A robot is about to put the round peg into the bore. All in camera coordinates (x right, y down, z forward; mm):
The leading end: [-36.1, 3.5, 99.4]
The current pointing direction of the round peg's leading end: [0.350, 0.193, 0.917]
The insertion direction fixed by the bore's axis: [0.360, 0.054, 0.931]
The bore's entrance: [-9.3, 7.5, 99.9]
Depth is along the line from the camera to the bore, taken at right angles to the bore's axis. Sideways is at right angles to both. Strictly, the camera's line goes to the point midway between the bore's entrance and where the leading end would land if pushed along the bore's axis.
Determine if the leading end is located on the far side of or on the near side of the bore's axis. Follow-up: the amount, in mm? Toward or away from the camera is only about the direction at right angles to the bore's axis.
Far side, 25 mm
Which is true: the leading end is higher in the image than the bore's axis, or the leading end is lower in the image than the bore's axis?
Higher
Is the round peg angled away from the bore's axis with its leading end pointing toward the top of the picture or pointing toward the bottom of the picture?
Down
